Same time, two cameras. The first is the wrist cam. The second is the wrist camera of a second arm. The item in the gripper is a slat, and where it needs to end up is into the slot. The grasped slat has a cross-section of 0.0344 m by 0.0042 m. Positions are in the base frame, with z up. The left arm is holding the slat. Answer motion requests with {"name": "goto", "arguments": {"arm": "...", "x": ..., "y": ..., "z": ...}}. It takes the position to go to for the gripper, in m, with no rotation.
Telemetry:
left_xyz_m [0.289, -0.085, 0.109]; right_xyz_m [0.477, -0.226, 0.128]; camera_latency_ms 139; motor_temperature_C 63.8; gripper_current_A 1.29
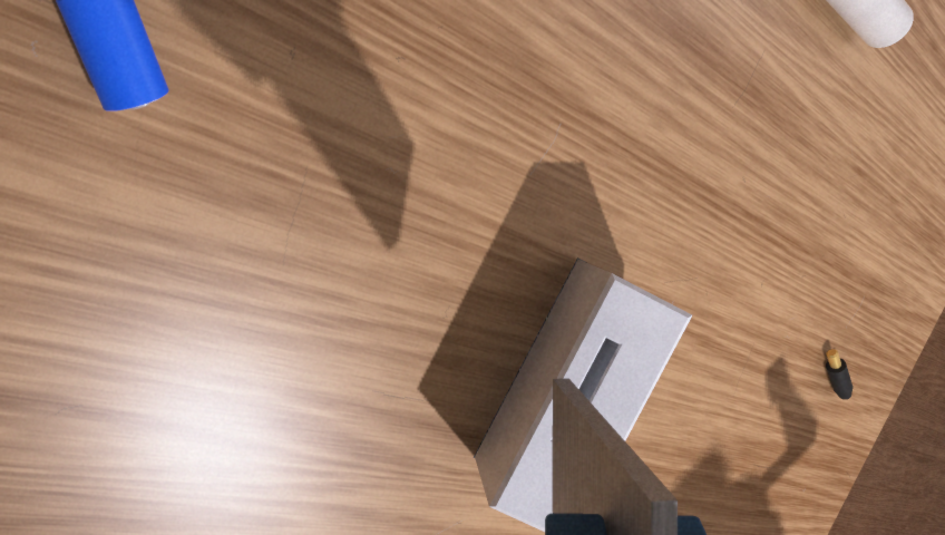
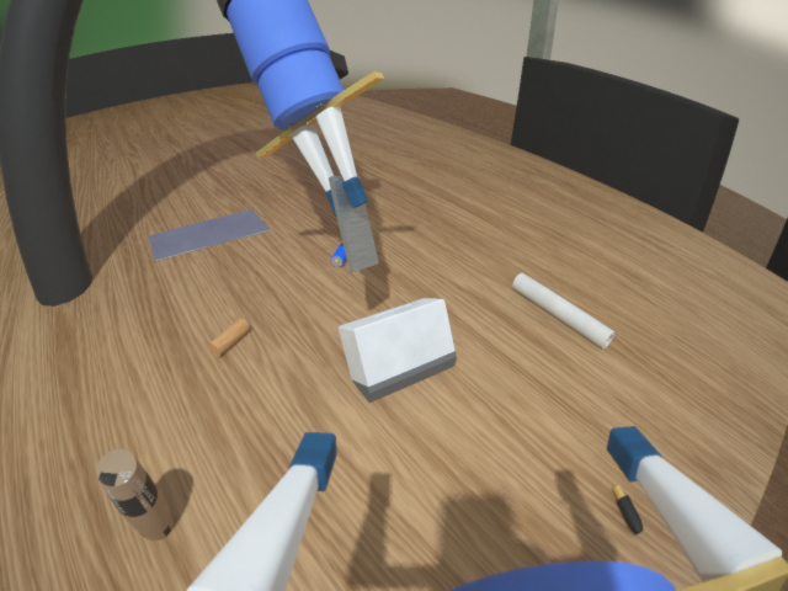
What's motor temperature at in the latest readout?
63.8 C
